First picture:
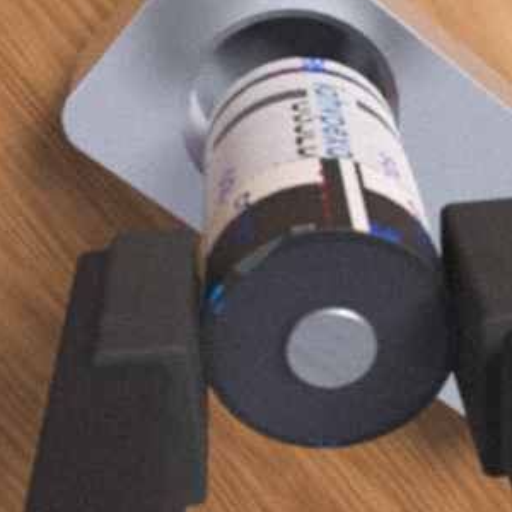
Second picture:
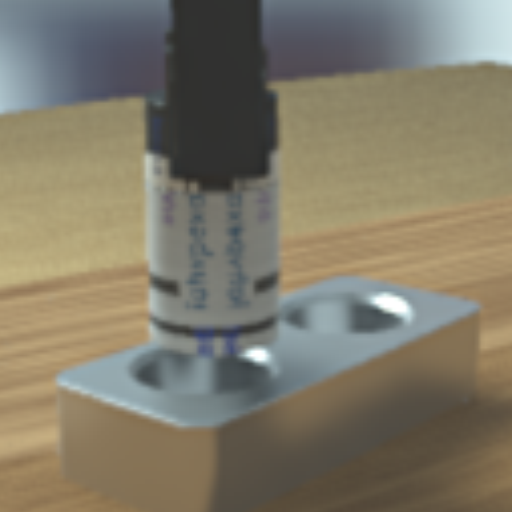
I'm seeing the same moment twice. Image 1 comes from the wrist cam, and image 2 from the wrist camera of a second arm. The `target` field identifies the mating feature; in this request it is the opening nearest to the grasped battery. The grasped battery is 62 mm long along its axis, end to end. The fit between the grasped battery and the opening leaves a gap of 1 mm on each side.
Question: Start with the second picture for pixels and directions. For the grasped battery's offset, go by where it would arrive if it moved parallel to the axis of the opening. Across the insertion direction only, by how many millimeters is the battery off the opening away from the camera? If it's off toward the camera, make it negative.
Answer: +1 mm
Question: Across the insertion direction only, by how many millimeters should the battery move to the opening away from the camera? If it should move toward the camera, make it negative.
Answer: -1 mm
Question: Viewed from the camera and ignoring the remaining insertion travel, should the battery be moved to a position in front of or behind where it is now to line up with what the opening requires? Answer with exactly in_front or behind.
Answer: in_front
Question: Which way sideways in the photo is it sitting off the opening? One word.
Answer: right
